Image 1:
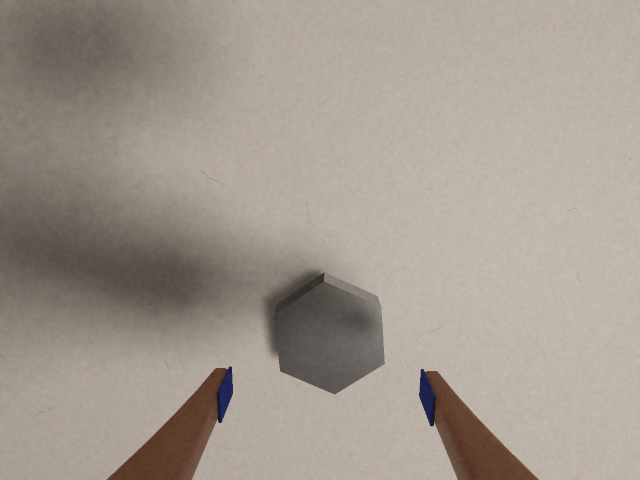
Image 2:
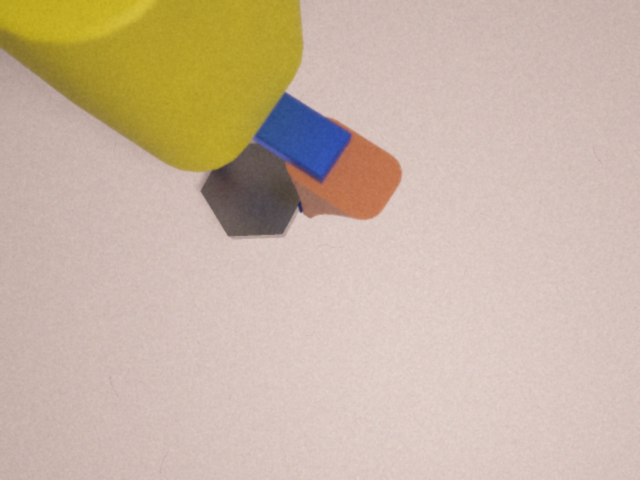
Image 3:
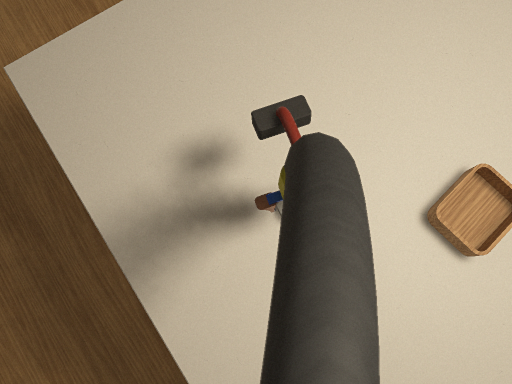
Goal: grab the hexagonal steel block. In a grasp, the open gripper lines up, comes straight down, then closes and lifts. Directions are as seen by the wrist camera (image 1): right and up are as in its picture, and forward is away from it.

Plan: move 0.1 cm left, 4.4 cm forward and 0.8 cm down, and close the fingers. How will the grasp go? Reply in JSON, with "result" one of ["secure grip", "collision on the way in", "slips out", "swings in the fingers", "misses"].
{"result": "secure grip"}

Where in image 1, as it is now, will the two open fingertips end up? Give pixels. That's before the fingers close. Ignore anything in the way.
(252, 361) and (393, 363)

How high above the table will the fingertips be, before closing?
0.9 cm

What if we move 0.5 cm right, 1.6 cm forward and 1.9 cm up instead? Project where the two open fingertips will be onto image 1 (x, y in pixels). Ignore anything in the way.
(255, 315) and (422, 317)

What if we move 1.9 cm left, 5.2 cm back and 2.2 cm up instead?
(88, 363) and (391, 367)

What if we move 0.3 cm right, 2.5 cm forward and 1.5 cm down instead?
(254, 393) and (412, 395)

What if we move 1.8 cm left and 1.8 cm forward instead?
(196, 363) and (361, 365)

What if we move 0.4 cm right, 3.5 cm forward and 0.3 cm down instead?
(260, 358) and (409, 360)

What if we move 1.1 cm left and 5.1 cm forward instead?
(233, 341) and (369, 343)
